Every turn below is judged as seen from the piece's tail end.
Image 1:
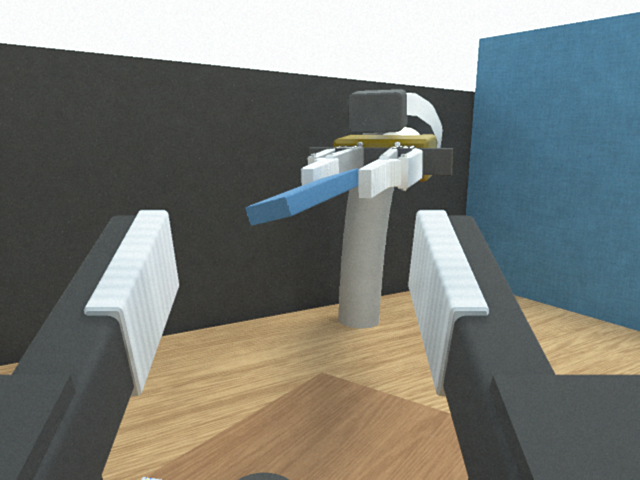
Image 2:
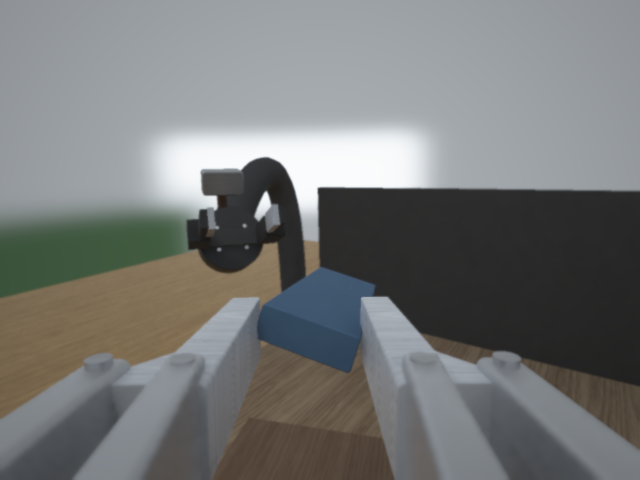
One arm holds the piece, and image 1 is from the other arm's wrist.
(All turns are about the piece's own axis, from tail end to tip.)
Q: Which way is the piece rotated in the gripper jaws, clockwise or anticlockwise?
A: clockwise
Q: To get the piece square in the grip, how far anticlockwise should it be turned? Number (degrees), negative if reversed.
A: 17
